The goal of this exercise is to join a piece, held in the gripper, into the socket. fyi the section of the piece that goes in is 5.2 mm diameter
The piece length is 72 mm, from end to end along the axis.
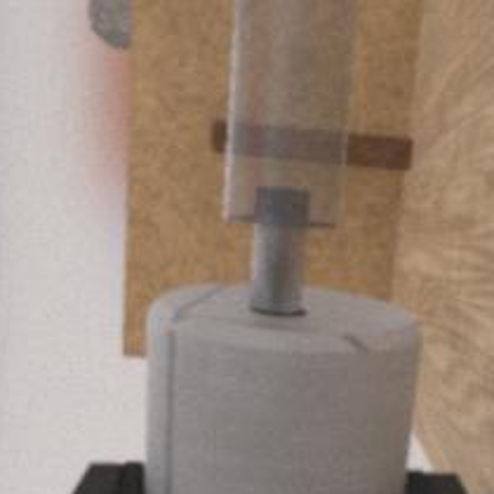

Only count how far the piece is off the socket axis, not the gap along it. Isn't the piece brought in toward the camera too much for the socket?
Yes
